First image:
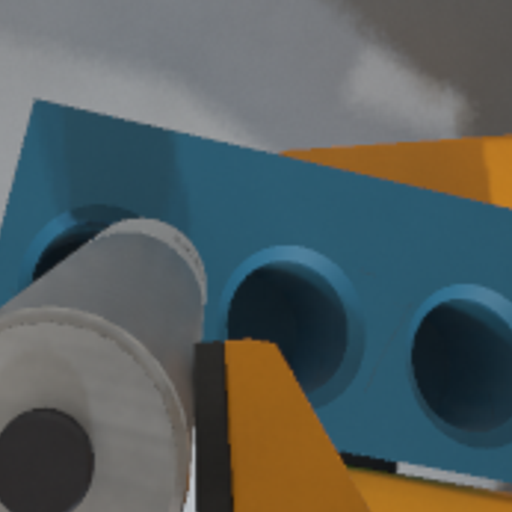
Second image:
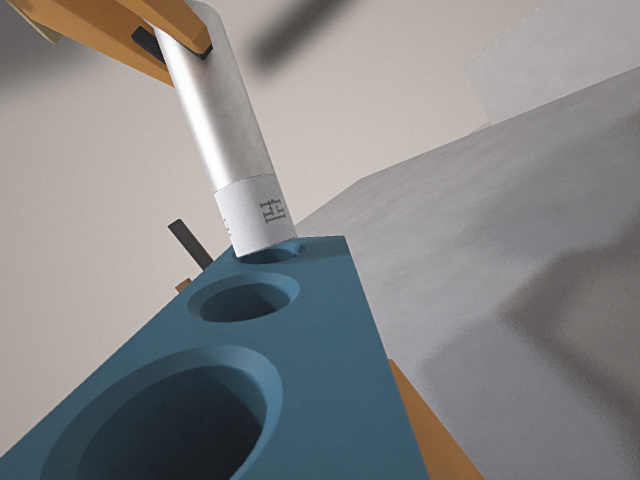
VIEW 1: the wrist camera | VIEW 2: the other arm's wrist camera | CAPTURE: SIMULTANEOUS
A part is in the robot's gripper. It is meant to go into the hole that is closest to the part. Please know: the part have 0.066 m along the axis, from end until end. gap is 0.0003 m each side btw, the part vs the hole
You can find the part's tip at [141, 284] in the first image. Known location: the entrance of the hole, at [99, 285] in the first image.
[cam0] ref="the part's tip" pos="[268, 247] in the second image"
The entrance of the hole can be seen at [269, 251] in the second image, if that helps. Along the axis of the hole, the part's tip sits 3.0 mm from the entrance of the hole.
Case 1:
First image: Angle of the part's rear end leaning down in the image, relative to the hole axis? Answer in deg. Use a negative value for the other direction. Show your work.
Tip at [141, 284]
50 mm back along its center line: [83, 389]
If it were straight, that would be at [234, 235]
The difference has a component of 153.5 px down in the image
At about 12.8 px/mm, that's 153.5 / 12.8 = 12.0 mm
Its rear end leans asin(12.0 / 50) = 14° that way, so its tip points up in the image
Final answer: 14
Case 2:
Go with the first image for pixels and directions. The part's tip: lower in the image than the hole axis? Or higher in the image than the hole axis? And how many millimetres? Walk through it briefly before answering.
Tip at [141, 284], hole at [99, 285]
Gap along the axis ≈ 3.0 mm
Pushed straight in, it lands at [137, 286]
Its miss has a component of 0.2 px down in the image
Scale that way ≈ 7.34 px/mm
Offset = 0.2 / 7.34 = 0.0 mm
Final answer: 0.0 mm
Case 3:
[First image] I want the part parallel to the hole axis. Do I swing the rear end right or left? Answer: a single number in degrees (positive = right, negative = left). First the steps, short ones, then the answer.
Tip at [141, 284]
50 mm back along its center line: [83, 389]
If it were straight, that would be at [234, 235]
The difference has a component of 142.7 px left
At about 11.89 px/mm, that's 142.7 / 11.89 = 12.0 mm
Its rear end leans asin(12.0 / 50) = 14° that way, so its tip points right
Final answer: 14
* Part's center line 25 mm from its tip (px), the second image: [238, 164]
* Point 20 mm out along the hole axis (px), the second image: [262, 186]
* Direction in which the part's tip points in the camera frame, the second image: [0.33, 0.94, 0.06]
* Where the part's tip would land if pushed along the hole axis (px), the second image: [269, 256]
